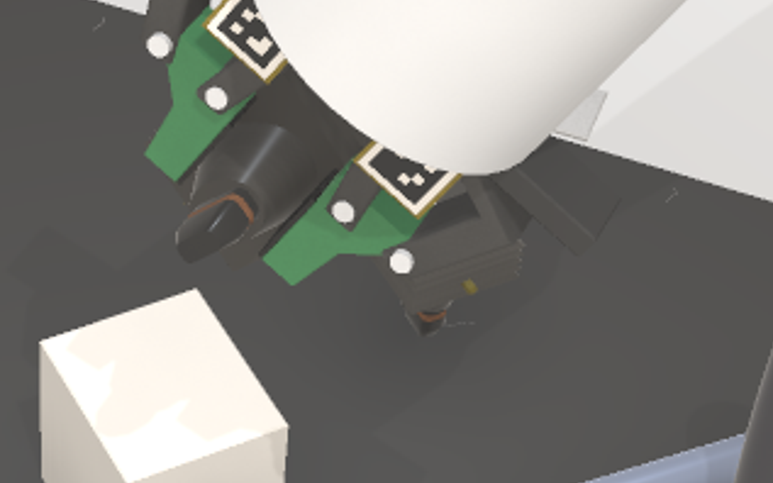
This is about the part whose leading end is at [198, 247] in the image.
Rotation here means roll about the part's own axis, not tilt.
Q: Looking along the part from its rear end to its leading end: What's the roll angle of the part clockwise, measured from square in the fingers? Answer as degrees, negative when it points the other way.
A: -17
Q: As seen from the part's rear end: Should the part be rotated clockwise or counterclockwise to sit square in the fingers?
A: Clockwise
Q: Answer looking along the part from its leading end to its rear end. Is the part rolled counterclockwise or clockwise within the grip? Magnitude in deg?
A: Clockwise, 17°
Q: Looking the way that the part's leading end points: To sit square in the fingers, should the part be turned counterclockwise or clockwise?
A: Clockwise
